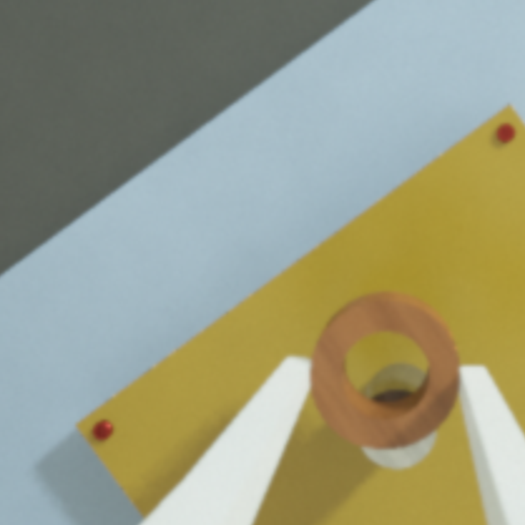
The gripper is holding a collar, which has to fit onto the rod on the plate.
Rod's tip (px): (396,428)
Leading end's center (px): (386,361)
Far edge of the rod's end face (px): (389,467)
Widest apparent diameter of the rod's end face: 79 px
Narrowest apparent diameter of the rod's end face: 78 px
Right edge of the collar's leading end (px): (456,373)
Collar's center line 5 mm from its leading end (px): (386,368)
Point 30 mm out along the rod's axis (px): (388,489)
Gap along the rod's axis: 2.0 mm
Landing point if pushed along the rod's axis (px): (387,359)
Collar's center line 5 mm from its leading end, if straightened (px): (385,367)
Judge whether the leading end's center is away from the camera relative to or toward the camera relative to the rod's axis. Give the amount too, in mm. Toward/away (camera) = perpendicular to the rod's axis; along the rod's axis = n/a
Toward, 14.7 mm
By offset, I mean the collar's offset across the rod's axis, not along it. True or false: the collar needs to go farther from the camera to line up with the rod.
True
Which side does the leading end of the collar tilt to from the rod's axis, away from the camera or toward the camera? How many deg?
Toward, 2.5°
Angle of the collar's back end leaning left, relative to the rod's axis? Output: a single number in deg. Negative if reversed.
-2.2
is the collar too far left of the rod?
yes
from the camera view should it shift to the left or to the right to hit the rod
to the right
